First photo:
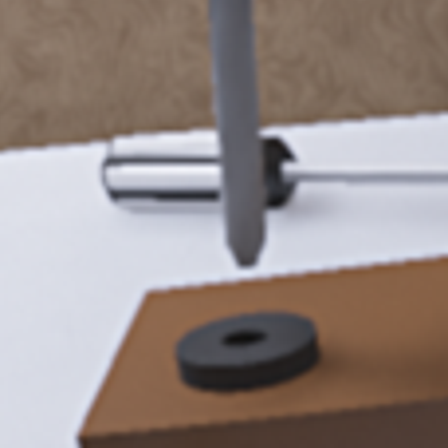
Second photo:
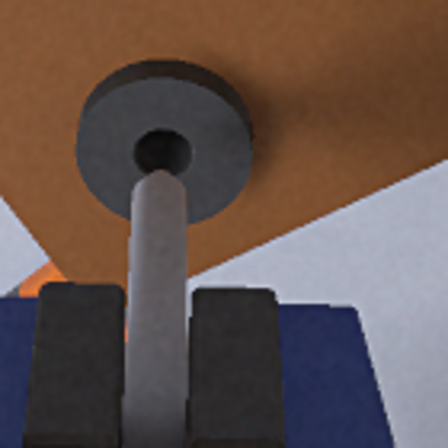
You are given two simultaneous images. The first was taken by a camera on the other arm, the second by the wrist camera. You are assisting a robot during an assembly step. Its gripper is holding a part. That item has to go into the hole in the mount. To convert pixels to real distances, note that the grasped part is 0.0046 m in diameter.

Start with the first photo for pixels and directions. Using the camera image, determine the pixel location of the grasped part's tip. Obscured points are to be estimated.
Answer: (247, 267)
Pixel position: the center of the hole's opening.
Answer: (245, 337)
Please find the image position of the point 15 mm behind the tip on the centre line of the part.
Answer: (238, 125)
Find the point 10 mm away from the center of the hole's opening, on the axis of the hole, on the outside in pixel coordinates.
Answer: (231, 247)
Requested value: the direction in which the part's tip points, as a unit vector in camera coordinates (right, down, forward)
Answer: [0.05, 0.97, 0.24]
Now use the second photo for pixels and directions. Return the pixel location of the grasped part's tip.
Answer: (160, 181)
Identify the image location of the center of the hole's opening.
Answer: (163, 154)
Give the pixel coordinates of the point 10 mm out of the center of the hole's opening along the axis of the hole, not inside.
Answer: (157, 221)
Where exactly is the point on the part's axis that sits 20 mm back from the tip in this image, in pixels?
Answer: (157, 311)
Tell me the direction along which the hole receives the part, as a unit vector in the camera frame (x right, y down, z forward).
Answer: [0.05, -0.66, 0.75]
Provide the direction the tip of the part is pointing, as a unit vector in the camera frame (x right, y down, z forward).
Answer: [0.01, -0.60, 0.80]
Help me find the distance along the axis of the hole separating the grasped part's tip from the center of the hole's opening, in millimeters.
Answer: 7
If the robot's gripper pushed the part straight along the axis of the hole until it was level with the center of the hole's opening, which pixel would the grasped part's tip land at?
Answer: (164, 134)
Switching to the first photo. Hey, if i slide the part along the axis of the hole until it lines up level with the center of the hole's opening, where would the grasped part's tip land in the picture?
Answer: (257, 330)
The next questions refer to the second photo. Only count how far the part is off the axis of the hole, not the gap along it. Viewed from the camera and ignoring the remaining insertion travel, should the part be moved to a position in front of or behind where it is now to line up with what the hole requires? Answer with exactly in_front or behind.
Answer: behind
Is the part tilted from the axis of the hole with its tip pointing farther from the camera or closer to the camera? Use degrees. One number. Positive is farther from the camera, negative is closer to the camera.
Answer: 5.0
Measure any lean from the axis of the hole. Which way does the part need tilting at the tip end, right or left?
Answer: Right
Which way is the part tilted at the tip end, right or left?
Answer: Left
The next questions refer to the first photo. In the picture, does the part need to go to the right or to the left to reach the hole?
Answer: It needs to go to the left.
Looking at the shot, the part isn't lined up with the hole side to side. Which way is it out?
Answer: Right
